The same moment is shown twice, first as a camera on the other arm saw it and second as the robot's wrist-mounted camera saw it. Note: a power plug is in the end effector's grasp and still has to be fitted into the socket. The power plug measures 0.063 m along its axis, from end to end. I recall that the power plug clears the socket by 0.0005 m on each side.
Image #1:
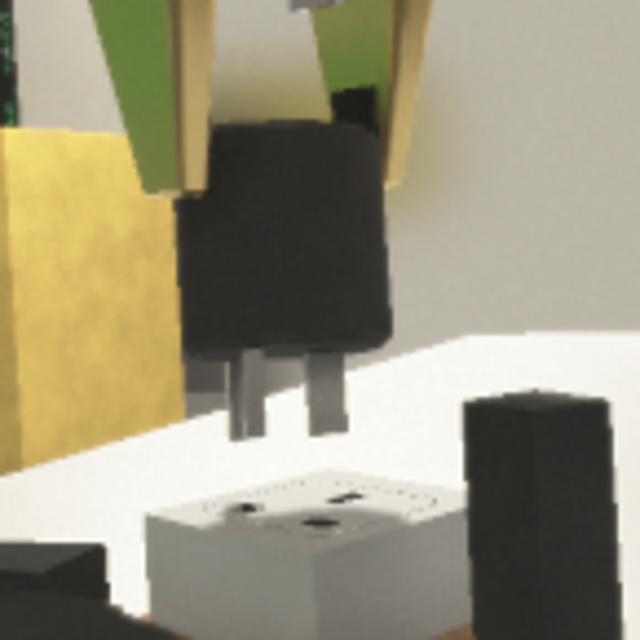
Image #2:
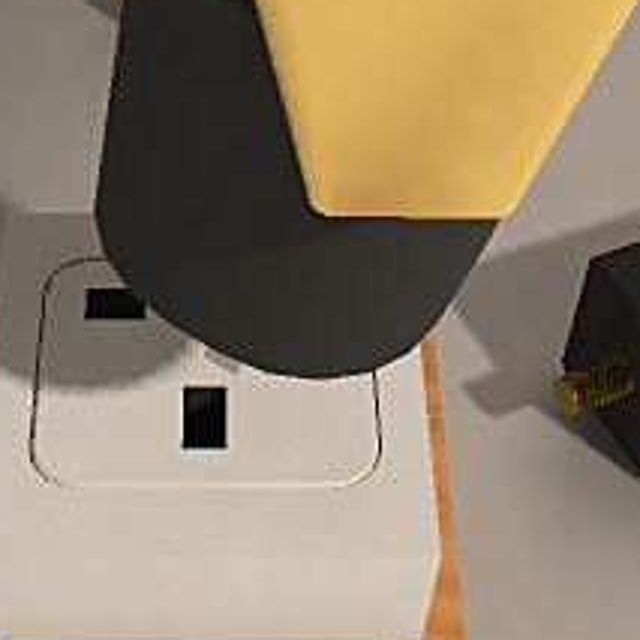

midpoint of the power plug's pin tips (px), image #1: (292, 437)
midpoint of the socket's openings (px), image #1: (318, 505)
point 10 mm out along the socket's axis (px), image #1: (315, 455)
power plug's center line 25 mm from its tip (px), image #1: (285, 317)
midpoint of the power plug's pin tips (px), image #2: (271, 295)
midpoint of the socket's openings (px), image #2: (205, 365)
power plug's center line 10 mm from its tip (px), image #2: (288, 243)
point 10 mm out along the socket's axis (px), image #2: (204, 309)
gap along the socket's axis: 12.9 mm
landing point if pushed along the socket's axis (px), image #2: (268, 368)
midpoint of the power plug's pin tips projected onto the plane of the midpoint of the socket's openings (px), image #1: (296, 500)
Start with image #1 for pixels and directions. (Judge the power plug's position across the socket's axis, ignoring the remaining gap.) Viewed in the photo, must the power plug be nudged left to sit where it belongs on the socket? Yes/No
No
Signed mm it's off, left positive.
4.5 mm
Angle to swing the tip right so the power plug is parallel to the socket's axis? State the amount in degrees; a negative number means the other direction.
0
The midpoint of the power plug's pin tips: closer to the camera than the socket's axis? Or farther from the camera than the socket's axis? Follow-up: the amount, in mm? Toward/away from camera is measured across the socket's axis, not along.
5.9 mm farther
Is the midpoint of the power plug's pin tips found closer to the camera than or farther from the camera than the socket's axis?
farther
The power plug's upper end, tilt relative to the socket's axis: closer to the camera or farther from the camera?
farther
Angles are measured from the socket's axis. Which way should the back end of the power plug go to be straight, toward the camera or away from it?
Toward the camera, by 11°.
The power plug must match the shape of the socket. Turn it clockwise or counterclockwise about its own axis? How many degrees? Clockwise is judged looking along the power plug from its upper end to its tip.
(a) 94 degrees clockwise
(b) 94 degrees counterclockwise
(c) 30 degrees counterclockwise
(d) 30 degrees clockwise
c
